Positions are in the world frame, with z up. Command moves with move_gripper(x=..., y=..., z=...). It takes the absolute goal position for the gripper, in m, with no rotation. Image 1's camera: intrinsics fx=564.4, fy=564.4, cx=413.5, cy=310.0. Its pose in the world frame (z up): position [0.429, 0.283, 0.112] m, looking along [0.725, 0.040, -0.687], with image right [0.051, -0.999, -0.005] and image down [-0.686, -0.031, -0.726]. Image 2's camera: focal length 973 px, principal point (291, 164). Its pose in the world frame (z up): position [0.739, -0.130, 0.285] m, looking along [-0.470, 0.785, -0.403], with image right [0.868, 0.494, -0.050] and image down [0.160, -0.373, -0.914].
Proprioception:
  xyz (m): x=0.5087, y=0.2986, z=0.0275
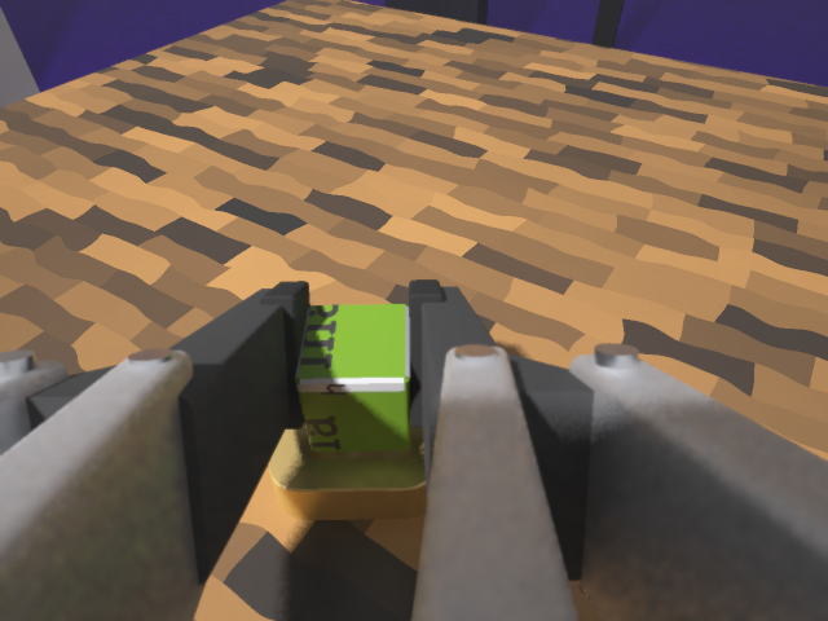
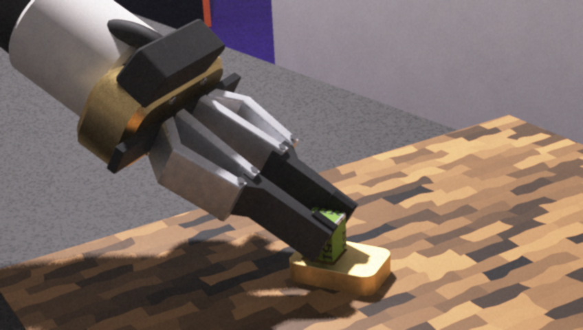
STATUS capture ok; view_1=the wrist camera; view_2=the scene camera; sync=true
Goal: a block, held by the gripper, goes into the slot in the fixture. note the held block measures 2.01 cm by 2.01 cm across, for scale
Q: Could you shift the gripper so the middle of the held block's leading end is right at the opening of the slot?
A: move_gripper(x=0.5087, y=0.2987, z=0.0259)
